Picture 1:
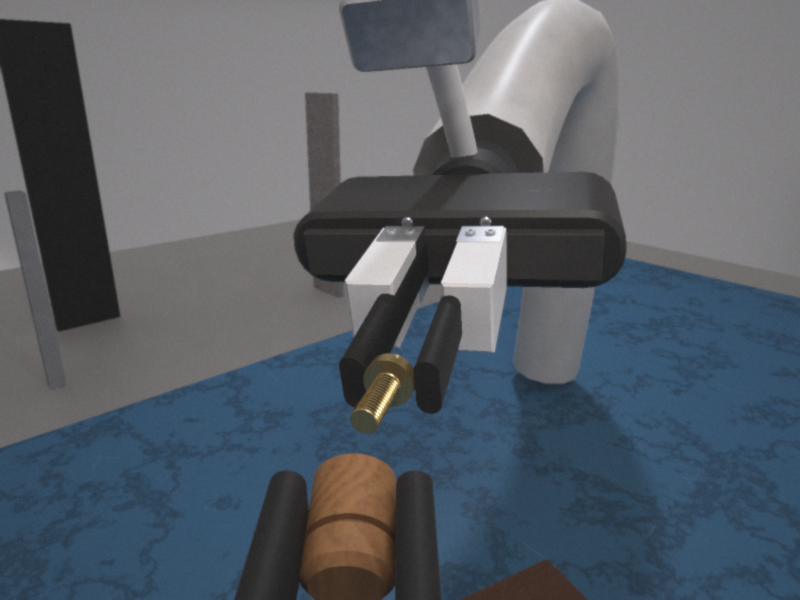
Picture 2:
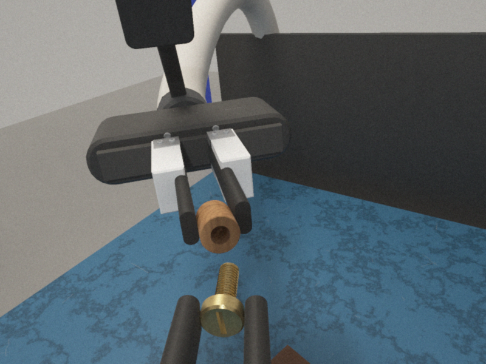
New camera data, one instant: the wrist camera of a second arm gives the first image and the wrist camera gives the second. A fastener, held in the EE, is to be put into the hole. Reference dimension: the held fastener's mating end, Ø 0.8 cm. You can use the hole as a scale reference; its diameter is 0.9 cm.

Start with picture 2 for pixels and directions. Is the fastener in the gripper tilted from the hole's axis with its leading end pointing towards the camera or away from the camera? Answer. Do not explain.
Towards

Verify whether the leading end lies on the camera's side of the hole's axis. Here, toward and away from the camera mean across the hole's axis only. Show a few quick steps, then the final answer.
Picture 2: leading end at (229, 269), hole at (220, 235)
Picture 1: leading end at (363, 421), hole at (355, 480)
Let g be the gap along the axis, d the offset away from picture 2's camera, and s the offset to the right in picture 2
s ≈ -1.3 mm
In picture 2 it looks 13.8 mm out along the axis: 0.42 g + 0.91 d + 0.01 s = 13.8
In picture 1 it looks 14.6 mm out along the axis: 0.78 g - 0.63 d + 0.05 s = 14.6
Solving: g = 22.6 mm, d = 4.7 mm
Final answer: No

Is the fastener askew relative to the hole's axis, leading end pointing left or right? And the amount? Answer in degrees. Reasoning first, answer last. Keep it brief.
Leading end at (229, 269)
20 mm back along its center line: (223, 309)
If it were straight, that would be at (239, 298)
The difference has a component of 19.0 px left
At about 2.96 px/mm, that's 19.0 / 2.96 = 6.4 mm
Its back end leans asin(6.4 / 20) = 19° that way, so its leading end points right
Final answer: Right, 19°
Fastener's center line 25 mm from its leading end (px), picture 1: (392, 376)
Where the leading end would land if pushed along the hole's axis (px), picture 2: (220, 245)
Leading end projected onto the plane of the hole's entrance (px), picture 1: (358, 495)
